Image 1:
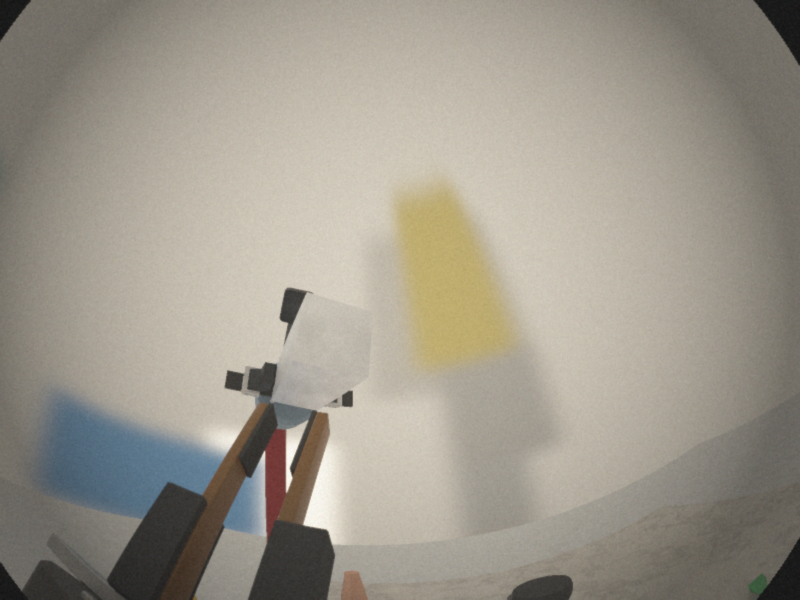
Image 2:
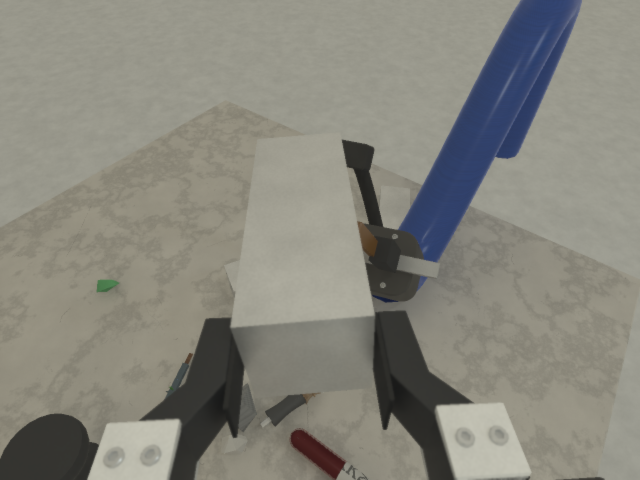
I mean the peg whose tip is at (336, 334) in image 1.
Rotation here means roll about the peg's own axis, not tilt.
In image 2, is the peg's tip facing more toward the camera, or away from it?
Away
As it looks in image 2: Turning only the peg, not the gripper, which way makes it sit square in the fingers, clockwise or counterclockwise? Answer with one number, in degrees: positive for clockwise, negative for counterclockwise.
4
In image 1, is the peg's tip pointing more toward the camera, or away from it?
Toward
